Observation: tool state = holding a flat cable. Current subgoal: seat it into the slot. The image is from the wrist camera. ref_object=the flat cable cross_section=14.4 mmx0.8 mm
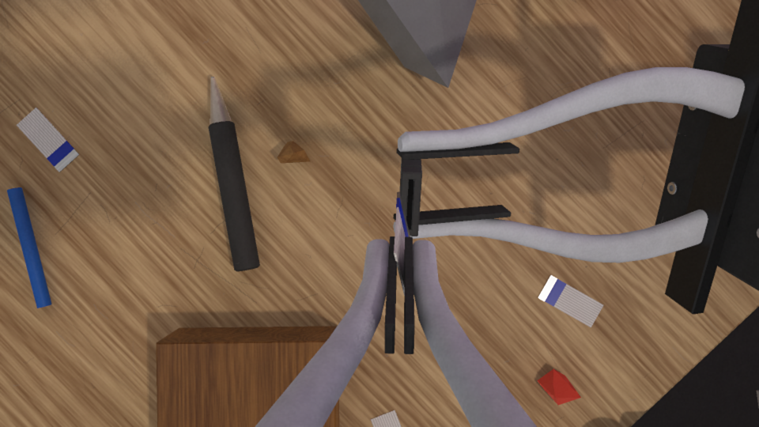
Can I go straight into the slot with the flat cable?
Not yet. Twist the flat cable 14.7 degrees clockwise, as seen from its back end. Shift the flat cable 1.7 mm right and 1.0 mm to the near side. Then push it straight in.
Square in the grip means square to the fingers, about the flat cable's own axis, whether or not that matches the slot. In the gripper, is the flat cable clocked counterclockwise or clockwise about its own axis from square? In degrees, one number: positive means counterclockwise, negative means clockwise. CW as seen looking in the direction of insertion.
12.7
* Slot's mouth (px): x=409, y=205
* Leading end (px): x=403, y=215
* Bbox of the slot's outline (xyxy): [405, 179, 414, 230]
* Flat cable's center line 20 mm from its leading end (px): x=402, y=250
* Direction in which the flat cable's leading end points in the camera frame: [0.05, -0.43, 0.90]
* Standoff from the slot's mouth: 4.9 mm
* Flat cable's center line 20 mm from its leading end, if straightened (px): x=403, y=248
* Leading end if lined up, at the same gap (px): x=410, y=212
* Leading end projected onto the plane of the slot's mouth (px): x=404, y=208
